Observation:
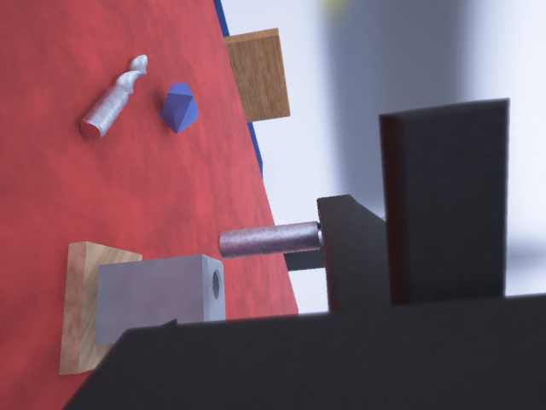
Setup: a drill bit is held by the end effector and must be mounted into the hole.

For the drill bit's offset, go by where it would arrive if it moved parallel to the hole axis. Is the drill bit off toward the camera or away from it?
toward
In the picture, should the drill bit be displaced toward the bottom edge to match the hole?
Yes
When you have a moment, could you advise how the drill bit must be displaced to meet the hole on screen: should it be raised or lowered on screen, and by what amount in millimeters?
Lowered, 18 mm
